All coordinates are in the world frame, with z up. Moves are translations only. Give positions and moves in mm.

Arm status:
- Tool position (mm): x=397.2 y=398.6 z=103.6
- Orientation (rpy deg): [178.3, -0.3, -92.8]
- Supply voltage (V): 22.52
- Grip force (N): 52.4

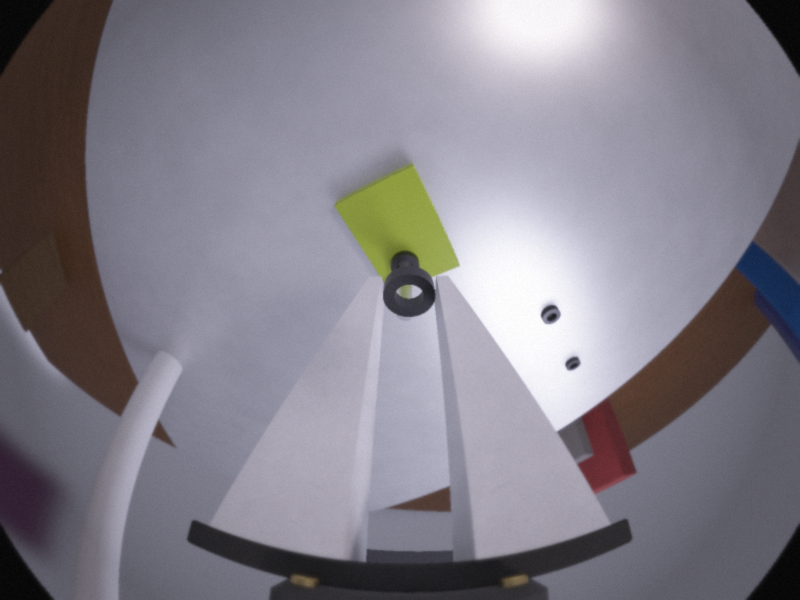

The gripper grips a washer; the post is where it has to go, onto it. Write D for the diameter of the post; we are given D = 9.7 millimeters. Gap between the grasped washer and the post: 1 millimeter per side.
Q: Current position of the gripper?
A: x=397.2 y=398.6 z=103.6

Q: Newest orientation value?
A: [178.3, -0.3, -92.8]

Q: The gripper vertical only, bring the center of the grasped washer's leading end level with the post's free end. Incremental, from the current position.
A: x=0.0 y=0.0 z=-26.8

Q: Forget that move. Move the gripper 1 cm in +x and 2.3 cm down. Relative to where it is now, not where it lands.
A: x=10.0 y=0.0 z=-23.0
